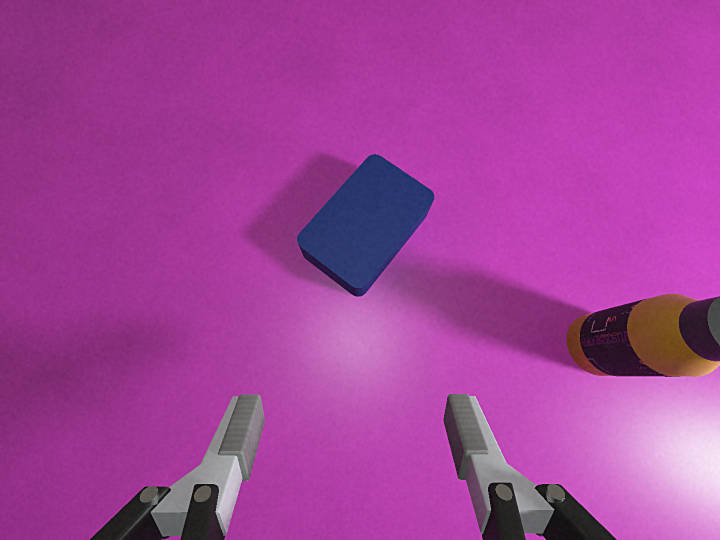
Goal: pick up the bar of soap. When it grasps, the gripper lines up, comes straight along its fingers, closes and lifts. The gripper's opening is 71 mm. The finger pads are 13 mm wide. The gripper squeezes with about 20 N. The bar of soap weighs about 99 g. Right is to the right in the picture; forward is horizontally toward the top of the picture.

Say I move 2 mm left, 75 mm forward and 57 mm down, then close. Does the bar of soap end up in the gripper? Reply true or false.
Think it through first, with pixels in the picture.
Open fingertips: (293, 266) and (410, 266)
Their height above the table: 37 mm
Way in: clear.
Between the pads: nothing. They close 9 mm short of it.
Answer: false

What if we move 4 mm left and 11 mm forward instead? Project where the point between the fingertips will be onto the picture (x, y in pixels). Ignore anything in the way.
(344, 377)

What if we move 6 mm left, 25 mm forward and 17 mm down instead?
(342, 345)

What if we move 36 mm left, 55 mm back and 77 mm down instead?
(289, 501)
